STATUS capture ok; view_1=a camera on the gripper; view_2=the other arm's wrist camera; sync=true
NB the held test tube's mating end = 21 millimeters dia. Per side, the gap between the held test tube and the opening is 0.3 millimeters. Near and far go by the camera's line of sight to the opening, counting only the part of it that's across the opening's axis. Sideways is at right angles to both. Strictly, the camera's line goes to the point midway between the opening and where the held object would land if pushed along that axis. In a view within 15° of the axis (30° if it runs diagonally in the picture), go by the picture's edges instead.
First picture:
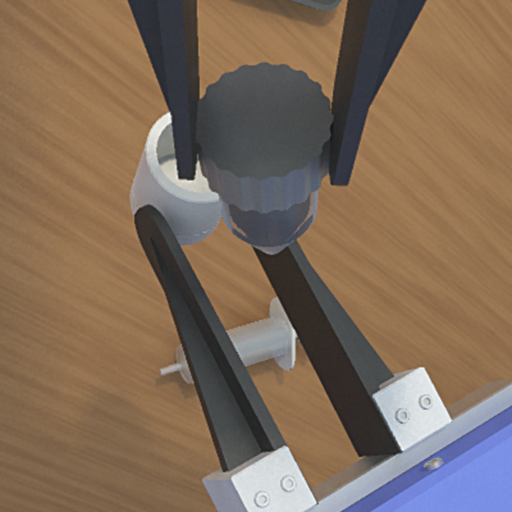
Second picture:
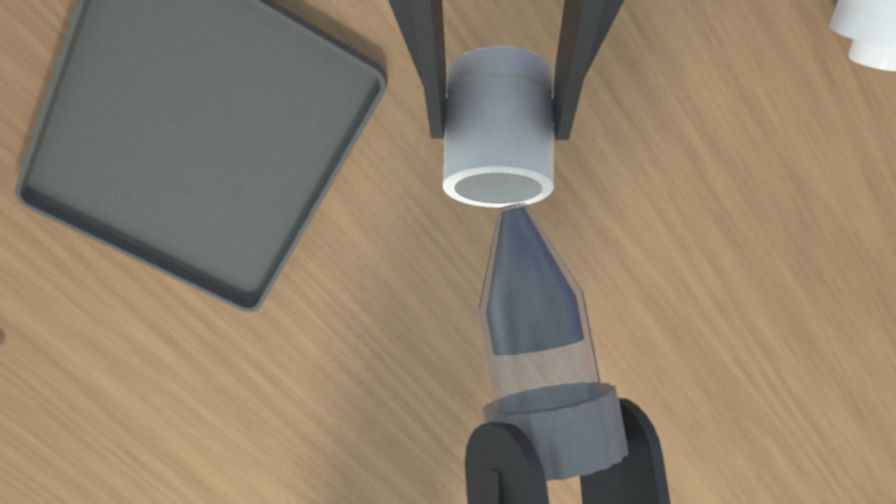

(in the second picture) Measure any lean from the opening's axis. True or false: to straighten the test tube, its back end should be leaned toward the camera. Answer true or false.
true
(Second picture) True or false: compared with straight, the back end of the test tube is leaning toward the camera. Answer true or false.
false
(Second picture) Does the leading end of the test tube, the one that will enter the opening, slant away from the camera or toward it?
toward
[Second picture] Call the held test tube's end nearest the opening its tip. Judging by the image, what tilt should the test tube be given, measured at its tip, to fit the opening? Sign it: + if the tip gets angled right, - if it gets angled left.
11°
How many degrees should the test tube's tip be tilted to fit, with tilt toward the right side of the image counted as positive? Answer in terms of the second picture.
11°
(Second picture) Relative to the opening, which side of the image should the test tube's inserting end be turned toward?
Right
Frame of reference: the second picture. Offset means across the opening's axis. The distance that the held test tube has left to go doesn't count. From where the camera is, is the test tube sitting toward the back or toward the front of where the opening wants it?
front
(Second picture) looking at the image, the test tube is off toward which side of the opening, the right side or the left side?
the right side
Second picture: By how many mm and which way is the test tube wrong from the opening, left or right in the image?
3.1 mm right
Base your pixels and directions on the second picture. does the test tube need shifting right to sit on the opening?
no
